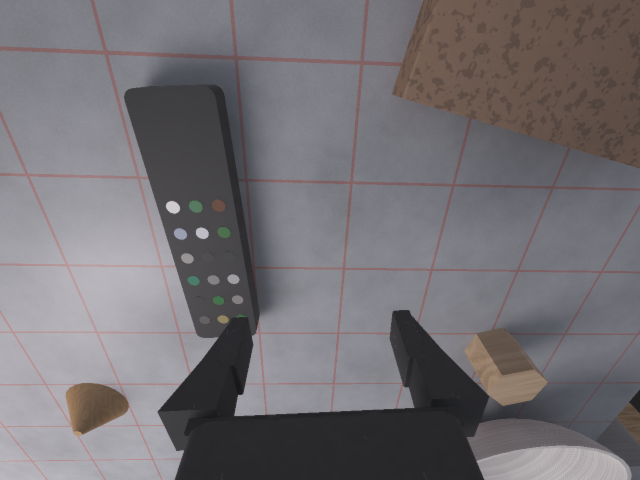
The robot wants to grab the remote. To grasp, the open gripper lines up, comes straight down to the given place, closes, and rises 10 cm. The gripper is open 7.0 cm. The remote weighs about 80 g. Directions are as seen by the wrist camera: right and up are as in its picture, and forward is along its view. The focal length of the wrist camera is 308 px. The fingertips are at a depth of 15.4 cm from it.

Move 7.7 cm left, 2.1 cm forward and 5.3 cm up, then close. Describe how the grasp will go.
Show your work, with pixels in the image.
Open fingertips: [123, 226] and [246, 221]
Their height above the table: 0.9 cm
Way in: clear.
The fingers overlap it by 0.7 cm from their tips.
Width at the pads: 4.0 cm
Once gripped, the pads press on it head-on.
Weight: about 80 g
Center of mass: [208, 232], 0.6 cm horizontally from the middle of where it's gripped
The pads can hold that.
Answer: It's held firmly, and lifts cleanly.
